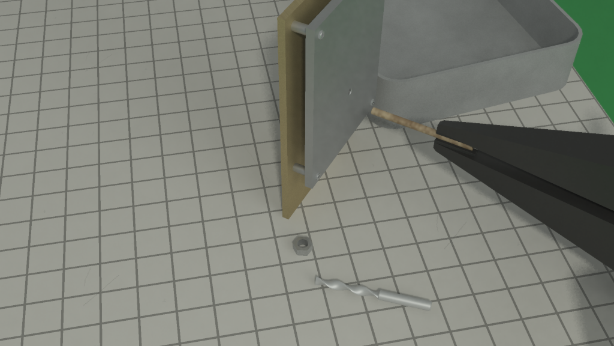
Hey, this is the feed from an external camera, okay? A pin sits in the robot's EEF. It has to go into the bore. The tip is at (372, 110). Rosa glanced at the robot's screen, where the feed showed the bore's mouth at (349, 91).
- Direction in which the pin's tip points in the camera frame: [-0.88, -0.36, 0.31]
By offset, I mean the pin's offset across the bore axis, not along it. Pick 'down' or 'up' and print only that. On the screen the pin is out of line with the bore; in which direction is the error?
down
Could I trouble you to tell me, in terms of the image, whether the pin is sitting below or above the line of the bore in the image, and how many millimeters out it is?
Below, 5.5 mm
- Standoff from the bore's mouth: 15.8 mm
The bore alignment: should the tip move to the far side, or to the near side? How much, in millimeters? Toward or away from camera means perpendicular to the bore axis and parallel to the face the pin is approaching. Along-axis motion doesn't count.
Far side, 0.7 mm
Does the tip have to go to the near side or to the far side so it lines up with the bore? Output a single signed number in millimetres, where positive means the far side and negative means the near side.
0.7
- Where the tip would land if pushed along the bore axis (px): (346, 101)
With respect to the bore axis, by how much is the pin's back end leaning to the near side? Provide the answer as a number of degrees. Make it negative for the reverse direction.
-1
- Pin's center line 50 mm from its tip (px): (459, 142)
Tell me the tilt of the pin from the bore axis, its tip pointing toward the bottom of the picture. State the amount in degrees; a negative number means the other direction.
0
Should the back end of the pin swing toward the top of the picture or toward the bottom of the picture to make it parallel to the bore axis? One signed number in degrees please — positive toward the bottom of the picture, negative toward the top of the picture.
0
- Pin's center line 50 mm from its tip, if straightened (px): (459, 141)
